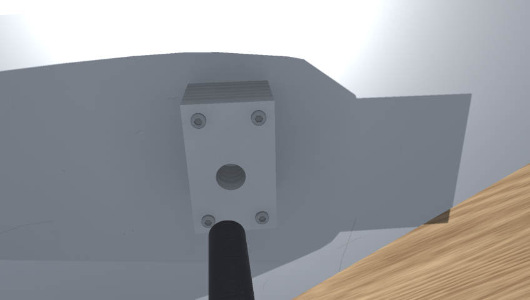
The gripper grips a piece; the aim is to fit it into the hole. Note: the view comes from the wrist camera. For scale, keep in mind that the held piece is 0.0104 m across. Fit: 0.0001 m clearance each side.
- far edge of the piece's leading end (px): x=226, y=245
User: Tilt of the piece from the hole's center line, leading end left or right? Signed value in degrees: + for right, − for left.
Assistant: -3
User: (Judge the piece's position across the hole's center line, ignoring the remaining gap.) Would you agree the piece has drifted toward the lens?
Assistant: No
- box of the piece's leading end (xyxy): [212, 221, 241, 245]
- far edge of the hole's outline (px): x=230, y=190
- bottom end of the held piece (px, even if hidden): x=226, y=233
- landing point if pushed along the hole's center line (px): x=227, y=179
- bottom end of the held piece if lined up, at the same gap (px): x=231, y=230
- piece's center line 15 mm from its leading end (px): x=229, y=268
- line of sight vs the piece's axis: 35°
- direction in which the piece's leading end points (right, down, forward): [-0.14, -0.41, 0.90]
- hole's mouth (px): x=230, y=177
